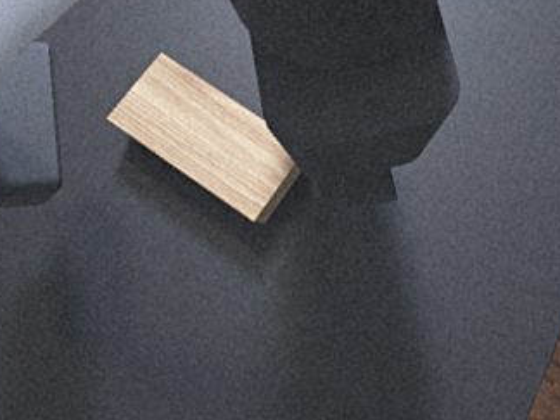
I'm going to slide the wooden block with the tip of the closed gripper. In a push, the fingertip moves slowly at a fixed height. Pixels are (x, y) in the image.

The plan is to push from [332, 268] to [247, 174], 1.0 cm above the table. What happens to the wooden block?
It slides along with almost no turn.
